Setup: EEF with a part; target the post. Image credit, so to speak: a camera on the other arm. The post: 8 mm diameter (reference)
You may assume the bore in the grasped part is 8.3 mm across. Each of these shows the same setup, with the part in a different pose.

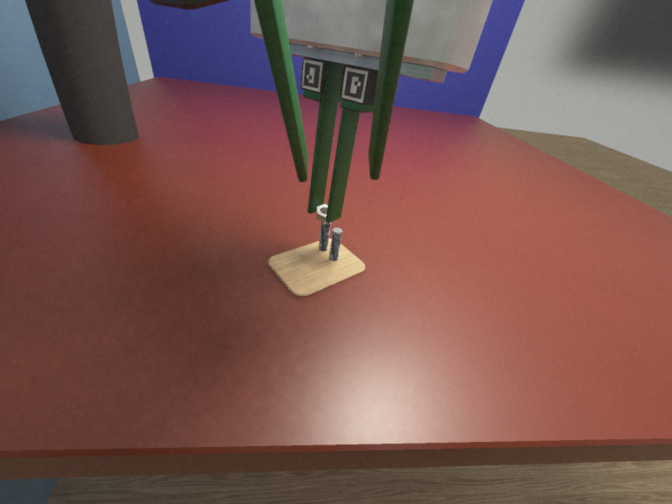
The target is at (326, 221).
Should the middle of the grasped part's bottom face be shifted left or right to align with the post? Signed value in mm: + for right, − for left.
2.0

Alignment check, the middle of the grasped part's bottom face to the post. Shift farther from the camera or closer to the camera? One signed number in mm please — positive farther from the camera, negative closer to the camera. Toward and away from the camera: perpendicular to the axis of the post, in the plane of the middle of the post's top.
0.7
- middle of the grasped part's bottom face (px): (324, 216)

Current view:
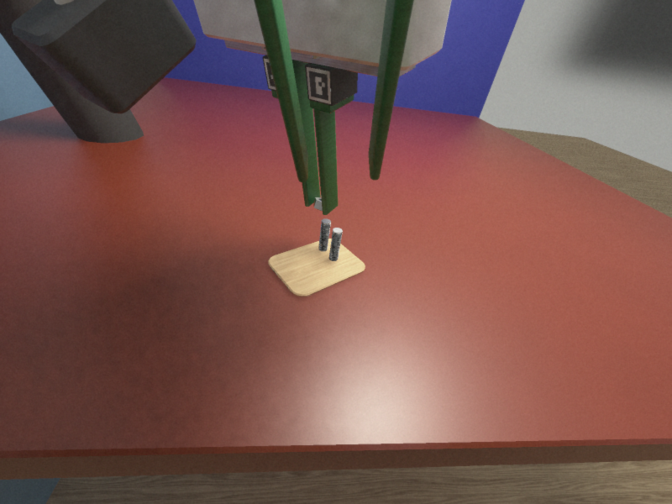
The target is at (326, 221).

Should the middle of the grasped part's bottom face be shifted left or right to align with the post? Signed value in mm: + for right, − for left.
5.1

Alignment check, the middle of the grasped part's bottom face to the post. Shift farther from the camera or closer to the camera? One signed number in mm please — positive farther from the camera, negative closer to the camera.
-4.0
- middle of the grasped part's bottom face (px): (321, 208)

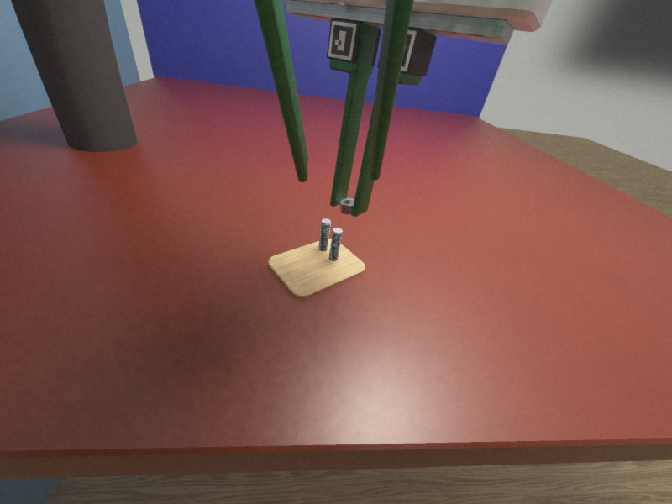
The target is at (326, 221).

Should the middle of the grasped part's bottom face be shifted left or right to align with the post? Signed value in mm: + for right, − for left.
-16.3

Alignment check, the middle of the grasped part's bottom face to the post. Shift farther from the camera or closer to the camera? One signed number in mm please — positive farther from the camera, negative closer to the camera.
21.1
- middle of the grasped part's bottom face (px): (349, 211)

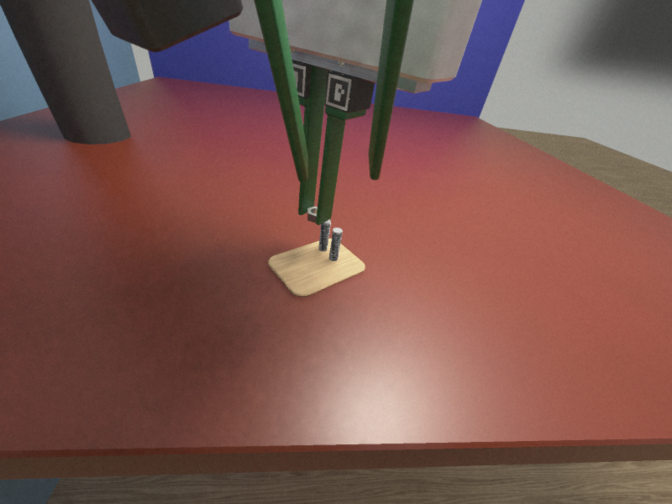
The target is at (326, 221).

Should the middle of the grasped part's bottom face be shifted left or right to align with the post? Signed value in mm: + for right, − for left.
9.0

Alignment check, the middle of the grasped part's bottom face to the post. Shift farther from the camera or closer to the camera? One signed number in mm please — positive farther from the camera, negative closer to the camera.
1.3
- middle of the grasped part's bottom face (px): (315, 218)

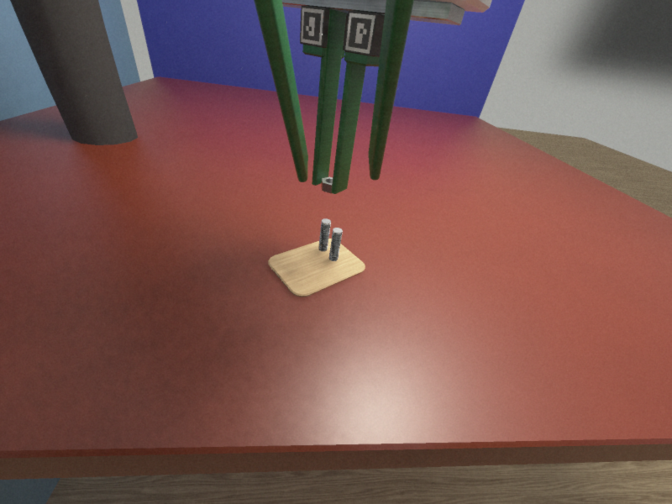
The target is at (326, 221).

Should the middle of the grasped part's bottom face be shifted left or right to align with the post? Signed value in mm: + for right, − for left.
0.0

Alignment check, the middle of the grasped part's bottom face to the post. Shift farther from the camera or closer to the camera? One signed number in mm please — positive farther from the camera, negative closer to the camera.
0.0
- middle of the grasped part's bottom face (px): (329, 189)

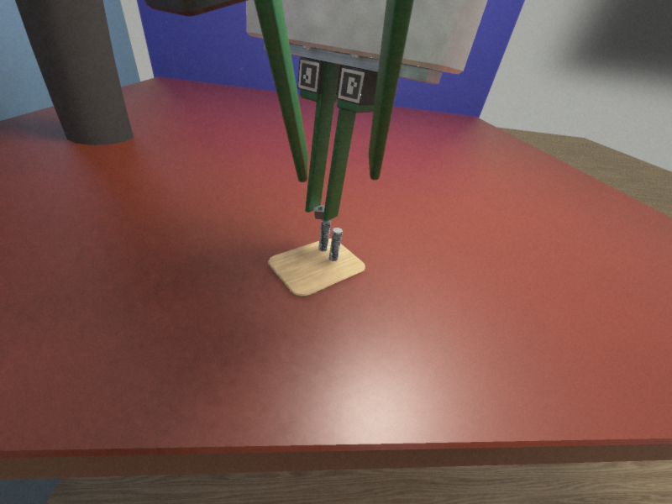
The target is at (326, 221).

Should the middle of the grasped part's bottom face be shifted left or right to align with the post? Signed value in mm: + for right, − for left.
3.2

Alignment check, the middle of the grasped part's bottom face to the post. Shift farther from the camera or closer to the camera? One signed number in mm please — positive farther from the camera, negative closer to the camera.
-0.8
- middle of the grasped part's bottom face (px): (322, 216)

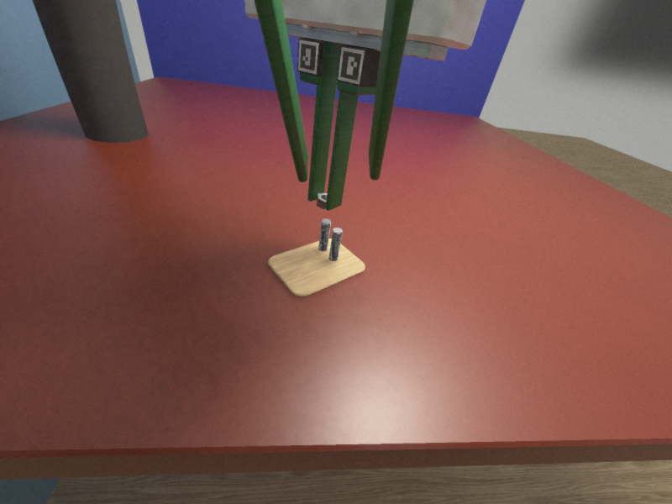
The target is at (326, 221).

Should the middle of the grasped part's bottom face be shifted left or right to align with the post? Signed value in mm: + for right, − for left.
3.0

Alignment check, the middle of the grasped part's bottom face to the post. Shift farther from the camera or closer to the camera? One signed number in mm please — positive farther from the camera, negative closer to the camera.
-1.5
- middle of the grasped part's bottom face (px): (324, 205)
